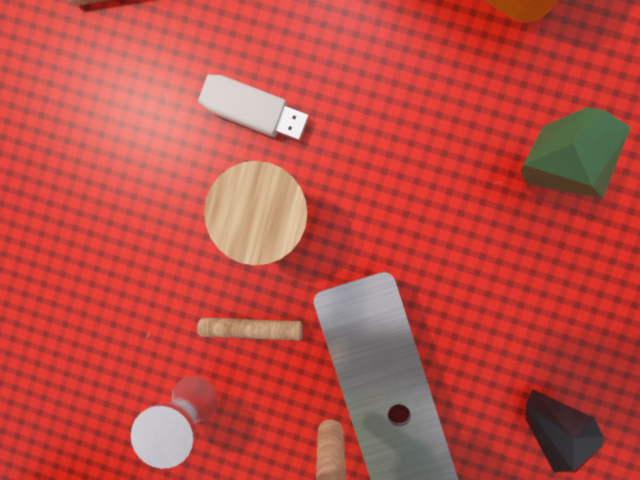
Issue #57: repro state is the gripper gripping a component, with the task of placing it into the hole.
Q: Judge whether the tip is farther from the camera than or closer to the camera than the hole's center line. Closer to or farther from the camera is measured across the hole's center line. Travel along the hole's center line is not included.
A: Closer
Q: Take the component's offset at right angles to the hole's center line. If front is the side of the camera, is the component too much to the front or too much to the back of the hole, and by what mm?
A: Too much to the front, 11.9 mm.
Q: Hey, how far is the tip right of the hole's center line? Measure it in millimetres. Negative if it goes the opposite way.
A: -27.1
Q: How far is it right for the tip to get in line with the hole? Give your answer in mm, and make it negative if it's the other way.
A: 27.1
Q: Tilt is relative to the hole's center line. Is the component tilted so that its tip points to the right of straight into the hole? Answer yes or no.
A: no
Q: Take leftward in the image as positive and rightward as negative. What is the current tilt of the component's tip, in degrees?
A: 2.1°
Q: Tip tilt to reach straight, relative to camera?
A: 3.7° away from the camera.
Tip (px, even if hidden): (330, 429)
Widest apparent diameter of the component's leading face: 19 px
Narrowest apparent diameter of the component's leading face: 18 px
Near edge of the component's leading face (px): (329, 420)
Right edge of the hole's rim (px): (410, 414)
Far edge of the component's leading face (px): (331, 438)
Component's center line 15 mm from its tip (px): (330, 458)
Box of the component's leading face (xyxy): [321, 420, 340, 438]
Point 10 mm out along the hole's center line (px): (402, 428)
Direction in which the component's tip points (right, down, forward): [0.01, -0.10, 0.99]
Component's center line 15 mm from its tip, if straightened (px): (328, 455)
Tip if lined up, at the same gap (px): (410, 455)
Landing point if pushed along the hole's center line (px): (332, 394)
